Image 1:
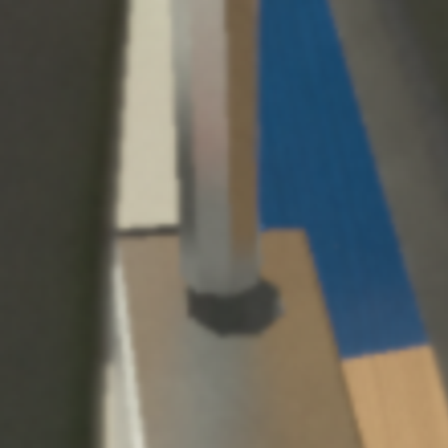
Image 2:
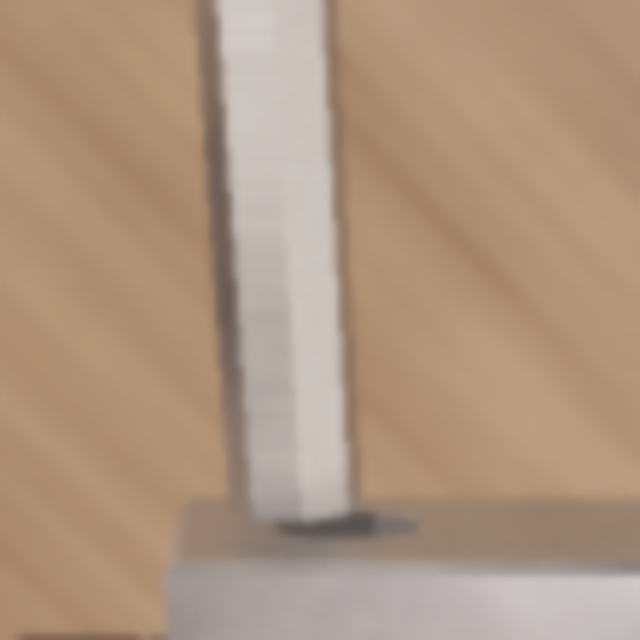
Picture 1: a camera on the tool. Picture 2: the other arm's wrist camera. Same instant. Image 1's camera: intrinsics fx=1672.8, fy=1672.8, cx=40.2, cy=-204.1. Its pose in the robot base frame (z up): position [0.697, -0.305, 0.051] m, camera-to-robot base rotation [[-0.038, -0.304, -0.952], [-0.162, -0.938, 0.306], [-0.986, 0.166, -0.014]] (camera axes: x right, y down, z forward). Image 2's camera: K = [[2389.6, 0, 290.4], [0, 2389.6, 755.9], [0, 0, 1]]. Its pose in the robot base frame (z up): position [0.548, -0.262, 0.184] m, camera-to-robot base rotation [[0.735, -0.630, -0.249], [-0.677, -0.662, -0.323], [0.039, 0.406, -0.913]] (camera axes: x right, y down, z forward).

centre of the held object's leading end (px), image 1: [220, 269]
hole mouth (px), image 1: [234, 302]
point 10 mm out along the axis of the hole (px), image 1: [235, 221]
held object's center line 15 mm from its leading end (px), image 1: [217, 142]
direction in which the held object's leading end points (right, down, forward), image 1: [0.06, 0.93, 0.37]
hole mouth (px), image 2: [348, 523]
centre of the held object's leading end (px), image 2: [295, 506]
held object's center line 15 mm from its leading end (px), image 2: [281, 268]
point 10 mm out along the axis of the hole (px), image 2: [349, 367]
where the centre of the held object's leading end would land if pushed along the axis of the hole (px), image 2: [295, 526]
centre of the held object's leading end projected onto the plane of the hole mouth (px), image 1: [220, 279]
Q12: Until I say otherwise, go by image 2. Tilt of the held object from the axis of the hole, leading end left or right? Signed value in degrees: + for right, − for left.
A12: 3
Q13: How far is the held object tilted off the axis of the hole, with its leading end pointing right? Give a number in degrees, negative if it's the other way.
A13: 3
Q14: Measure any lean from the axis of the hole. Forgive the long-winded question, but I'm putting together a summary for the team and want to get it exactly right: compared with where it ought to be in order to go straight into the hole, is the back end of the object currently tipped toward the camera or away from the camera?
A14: Toward
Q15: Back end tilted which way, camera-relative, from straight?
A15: Toward the camera.
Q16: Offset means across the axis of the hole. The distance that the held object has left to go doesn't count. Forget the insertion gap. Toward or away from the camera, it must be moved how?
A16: Away from the camera
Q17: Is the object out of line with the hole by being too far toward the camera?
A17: Yes
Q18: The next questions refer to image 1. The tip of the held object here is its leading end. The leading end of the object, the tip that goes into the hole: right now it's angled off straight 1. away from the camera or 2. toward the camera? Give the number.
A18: 2
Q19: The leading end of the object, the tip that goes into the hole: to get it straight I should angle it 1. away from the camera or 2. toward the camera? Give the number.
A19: 1
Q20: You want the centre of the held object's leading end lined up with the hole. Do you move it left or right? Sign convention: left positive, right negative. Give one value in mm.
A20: -1
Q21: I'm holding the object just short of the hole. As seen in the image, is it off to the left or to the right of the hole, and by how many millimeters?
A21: To the left, 1 mm
